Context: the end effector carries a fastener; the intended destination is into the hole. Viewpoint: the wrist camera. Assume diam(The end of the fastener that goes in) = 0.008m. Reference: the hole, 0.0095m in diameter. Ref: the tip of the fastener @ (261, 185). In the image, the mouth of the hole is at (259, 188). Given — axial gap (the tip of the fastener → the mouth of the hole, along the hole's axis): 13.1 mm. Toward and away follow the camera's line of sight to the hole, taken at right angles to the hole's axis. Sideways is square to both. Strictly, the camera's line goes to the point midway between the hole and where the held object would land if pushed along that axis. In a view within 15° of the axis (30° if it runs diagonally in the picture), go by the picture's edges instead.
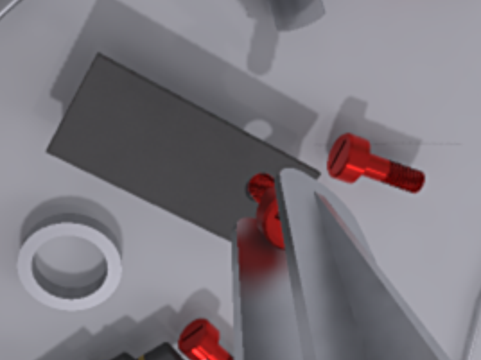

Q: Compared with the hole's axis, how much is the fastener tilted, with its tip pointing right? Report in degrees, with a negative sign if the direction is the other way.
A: -7.9
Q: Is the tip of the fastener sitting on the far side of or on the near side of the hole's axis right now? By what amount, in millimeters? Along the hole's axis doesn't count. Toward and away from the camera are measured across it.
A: near side, 7.9 mm
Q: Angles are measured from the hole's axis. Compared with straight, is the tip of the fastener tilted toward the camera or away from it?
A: The tip is tilted 4.9° away from the camera.
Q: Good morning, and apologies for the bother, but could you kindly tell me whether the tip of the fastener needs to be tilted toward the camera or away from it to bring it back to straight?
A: Toward
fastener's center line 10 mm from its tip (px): (271, 196)
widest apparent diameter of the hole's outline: 31 px
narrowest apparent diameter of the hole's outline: 27 px
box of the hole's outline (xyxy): [244, 174, 275, 202]
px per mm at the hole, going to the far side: 2.9
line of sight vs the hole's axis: 28.1°
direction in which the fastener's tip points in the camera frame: [-0.13, -0.32, 0.94]
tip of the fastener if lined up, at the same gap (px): (267, 208)
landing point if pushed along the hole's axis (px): (254, 166)
